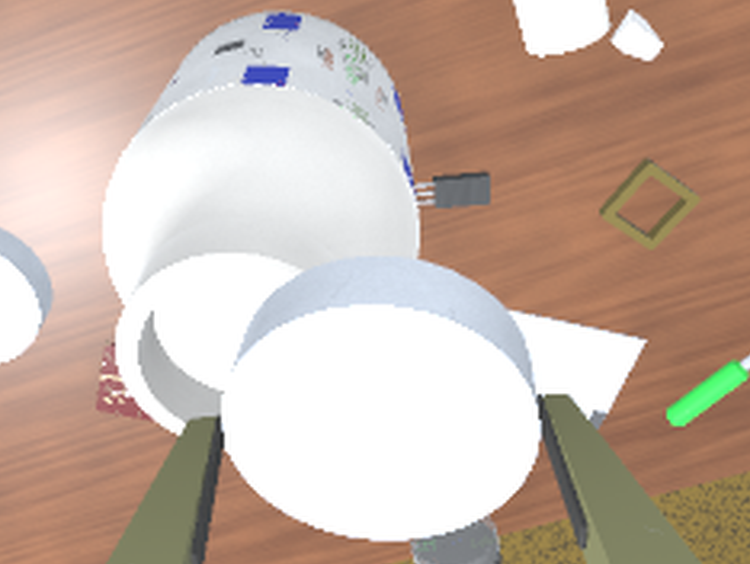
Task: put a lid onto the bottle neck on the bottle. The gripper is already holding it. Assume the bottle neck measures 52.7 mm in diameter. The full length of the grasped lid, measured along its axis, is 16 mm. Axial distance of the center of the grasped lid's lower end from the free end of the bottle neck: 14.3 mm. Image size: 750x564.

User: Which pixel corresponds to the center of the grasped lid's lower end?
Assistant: [384, 378]
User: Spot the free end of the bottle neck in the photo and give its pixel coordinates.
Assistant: [240, 362]
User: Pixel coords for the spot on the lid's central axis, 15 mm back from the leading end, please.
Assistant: [379, 432]
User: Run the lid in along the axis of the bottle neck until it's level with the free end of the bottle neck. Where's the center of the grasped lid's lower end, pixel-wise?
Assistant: [382, 337]
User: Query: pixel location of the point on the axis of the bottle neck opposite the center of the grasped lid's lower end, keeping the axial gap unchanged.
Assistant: [231, 405]
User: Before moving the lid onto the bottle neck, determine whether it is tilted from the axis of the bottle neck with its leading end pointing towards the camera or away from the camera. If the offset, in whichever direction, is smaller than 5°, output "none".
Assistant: none
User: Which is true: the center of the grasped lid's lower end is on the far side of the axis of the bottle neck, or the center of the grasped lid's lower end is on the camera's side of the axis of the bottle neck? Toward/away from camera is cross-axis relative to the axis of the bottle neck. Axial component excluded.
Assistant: camera's side
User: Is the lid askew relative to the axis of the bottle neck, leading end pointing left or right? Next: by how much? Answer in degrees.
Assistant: right, 5°
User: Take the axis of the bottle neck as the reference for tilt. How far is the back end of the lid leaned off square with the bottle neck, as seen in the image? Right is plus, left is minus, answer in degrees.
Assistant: -5°
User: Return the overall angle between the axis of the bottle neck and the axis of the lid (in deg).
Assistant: 6°
